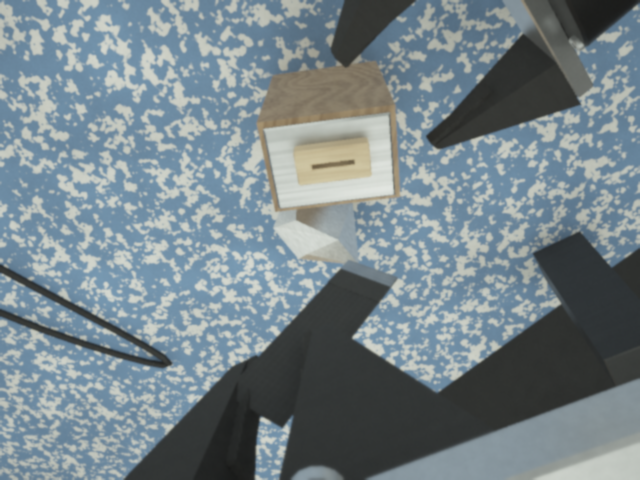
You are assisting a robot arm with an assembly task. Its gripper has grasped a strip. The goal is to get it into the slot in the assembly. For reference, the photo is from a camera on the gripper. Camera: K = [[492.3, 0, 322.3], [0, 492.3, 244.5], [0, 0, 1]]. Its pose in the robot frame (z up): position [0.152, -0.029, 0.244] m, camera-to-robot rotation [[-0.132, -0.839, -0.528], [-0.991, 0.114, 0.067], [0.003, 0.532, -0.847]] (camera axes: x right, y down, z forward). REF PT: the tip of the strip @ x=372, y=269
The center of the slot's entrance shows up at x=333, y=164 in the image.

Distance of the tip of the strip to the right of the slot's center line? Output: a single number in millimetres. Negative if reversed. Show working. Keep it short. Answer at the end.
Tip at x=372, y=269, slot at x=333, y=164
Gap along the axis ≈ 49.7 mm
Pushed straight in, it lands at x=358, y=181
Its miss has a component of 23.9 px right
Scale that way ≈ 3.1 px/mm
Offset = 23.9 / 3.1 = 7.7 mm
So: +7.7
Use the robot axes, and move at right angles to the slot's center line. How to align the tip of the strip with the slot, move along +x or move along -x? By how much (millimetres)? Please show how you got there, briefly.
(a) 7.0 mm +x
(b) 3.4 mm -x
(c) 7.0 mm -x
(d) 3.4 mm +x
Move right ≈ -7.7 mm, along [-0.01, -1.00, 0.00]
Move to the far side ≈ -6.9 mm, along [-1.00, 0.01, 0.00]
x: -7.7 × -0.01 + -6.9 × -1.0 = 7.0 mm
So: a
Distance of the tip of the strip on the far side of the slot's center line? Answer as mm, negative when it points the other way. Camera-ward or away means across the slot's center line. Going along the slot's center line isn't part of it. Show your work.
Tip at x=372, y=269, slot at x=333, y=164
Gap along the axis ≈ 49.7 mm
Pushed straight in, it lands at x=358, y=181
Its miss has a component of 19.8 px to the far side
Scale that way ≈ 2.86 px/mm
Offset = 19.8 / 2.86 = 6.9 mm
So: +6.9
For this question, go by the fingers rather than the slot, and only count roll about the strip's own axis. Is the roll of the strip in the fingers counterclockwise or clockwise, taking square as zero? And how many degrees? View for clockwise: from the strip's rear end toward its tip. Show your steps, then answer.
Across its tip, its midline runs from x=348, y=260 to x=397, y=278
Square in the fingers, that would run from x=351, y=273 to x=394, y=265
So it's rolled about 32° clockwise
So: 32° clockwise
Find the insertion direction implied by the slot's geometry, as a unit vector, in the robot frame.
[0.00, 0.00, -1.00]
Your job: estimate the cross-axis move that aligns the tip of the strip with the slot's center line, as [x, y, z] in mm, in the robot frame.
[7.0, 7.6, 0.0]
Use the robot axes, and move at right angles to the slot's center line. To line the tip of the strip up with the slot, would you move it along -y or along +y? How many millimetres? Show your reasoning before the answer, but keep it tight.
Move right ≈ -7.7 mm, along [-0.01, -1.00, 0.00]
Move to the far side ≈ -6.9 mm, along [-1.00, 0.01, 0.00]
y: -7.7 × -1.0 + -6.9 × 0.01 = 7.6 mm
So: 7.6 mm +y
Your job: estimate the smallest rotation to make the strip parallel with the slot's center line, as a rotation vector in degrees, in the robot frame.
[32, -1, 0]
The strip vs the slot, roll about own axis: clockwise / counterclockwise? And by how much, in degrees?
8° clockwise
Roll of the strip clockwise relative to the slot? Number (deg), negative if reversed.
+8
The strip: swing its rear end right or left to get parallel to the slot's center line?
Right
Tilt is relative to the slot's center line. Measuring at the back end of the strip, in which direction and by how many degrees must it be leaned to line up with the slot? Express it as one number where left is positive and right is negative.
-32°
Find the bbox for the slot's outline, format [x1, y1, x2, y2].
[311, 159, 354, 170]
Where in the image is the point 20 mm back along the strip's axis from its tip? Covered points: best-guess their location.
x=329, y=319
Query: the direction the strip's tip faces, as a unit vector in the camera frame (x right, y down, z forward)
[0.53, -0.50, 0.69]
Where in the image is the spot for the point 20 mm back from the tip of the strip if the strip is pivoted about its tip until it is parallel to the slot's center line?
x=381, y=325
